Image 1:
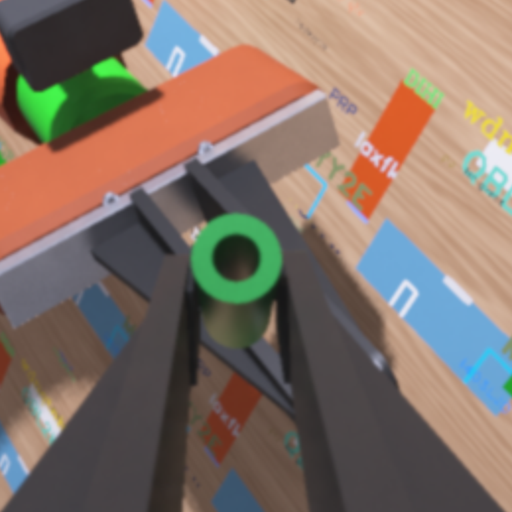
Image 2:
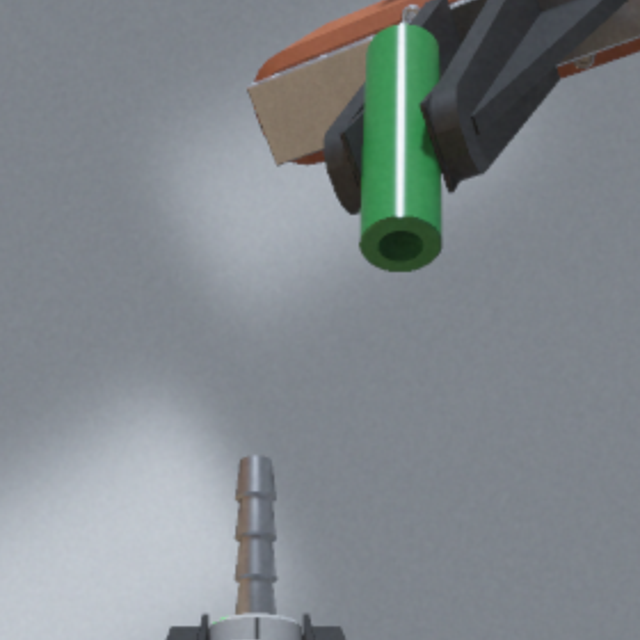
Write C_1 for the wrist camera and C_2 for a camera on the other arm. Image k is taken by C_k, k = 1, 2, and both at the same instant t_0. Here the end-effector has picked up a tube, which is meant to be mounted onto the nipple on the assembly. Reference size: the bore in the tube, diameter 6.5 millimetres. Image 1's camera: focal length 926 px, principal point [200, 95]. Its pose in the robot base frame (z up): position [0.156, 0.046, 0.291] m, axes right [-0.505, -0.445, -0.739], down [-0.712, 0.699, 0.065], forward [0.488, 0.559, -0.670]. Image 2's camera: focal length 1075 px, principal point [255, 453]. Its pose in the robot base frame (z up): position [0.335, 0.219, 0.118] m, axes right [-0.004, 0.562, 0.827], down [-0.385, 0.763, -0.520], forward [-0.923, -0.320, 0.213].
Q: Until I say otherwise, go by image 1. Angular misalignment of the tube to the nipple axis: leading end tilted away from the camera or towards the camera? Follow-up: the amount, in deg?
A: away, 9 degrees
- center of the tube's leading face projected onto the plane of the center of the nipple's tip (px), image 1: [238, 360]
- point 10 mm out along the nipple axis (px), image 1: [375, 354]
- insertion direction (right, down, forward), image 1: [0.05, 0.54, 0.84]
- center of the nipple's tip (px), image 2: [255, 461]
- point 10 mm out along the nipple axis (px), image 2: [255, 399]
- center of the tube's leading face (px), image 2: [400, 246]

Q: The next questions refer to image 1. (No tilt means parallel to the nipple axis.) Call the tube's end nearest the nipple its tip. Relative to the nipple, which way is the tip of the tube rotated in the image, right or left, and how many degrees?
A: Left, 3 degrees
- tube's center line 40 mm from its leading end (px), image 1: [236, 259]
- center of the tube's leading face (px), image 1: [236, 313]
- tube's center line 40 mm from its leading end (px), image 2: [402, 60]
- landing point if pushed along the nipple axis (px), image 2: [411, 419]

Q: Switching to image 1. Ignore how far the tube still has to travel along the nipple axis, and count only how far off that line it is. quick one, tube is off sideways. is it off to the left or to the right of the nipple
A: to the left

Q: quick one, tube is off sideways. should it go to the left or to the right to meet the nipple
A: to the right
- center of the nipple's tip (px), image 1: [369, 370]

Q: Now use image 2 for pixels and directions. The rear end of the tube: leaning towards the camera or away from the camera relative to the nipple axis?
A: away
